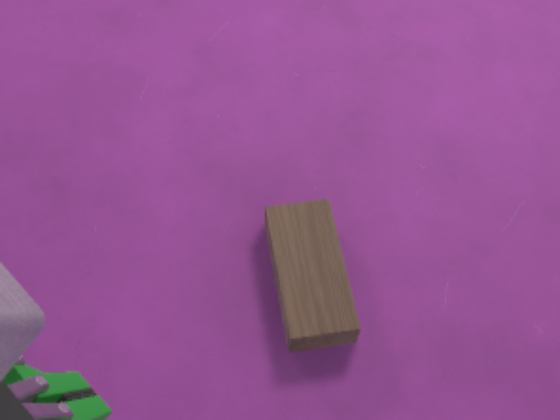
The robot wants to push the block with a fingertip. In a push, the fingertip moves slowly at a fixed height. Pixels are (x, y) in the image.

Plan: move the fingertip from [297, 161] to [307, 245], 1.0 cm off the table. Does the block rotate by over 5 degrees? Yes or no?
No
